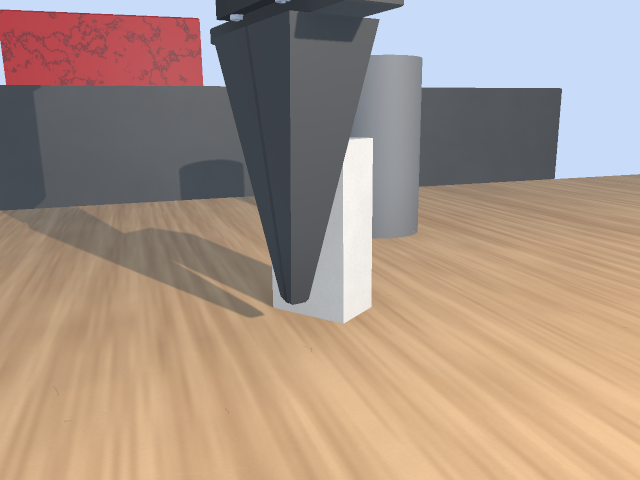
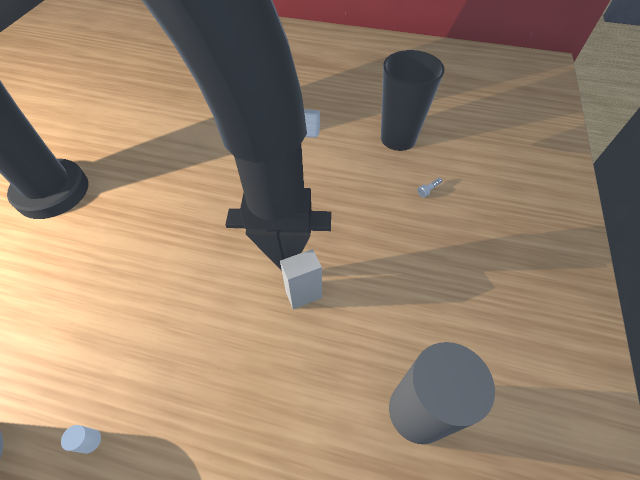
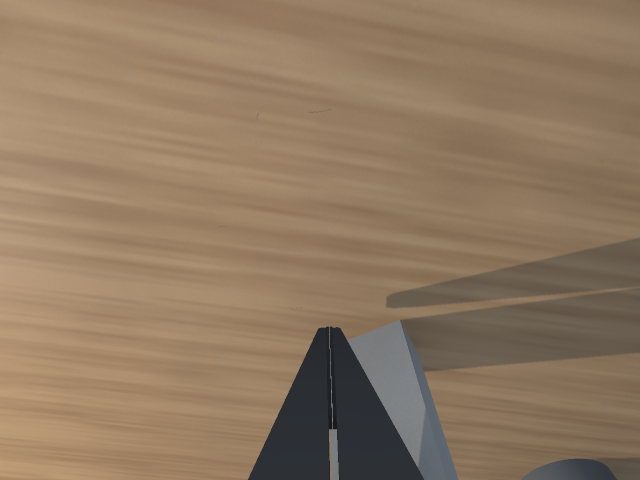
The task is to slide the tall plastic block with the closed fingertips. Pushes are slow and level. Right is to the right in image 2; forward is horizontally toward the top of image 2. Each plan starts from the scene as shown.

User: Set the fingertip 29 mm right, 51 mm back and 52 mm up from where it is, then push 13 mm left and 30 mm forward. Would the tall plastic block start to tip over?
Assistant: Yes

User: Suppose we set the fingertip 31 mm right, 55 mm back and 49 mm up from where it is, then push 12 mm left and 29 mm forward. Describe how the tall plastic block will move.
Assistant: It starts to tip over.

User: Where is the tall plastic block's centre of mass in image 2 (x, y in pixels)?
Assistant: (302, 280)

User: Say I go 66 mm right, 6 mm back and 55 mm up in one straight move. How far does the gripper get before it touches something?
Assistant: About 1 mm

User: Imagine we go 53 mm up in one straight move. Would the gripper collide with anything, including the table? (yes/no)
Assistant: no
